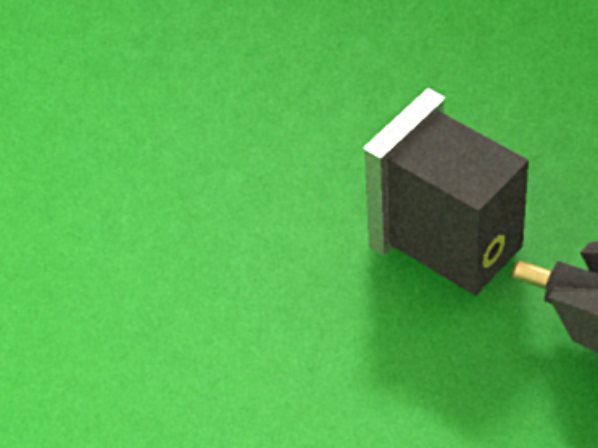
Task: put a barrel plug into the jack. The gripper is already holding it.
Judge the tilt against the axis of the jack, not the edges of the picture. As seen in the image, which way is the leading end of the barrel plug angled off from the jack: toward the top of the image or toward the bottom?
bottom
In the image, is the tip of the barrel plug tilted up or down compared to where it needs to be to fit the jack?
down
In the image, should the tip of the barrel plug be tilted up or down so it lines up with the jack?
up
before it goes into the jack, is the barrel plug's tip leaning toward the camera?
yes
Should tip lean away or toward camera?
away
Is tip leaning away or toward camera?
toward
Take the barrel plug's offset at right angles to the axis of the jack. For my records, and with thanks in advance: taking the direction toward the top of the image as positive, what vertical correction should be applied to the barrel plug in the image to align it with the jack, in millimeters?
+1 mm
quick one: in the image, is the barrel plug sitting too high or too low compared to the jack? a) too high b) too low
b
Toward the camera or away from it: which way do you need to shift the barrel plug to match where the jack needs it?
Away
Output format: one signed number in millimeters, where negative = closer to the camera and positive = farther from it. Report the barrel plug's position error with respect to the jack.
-2
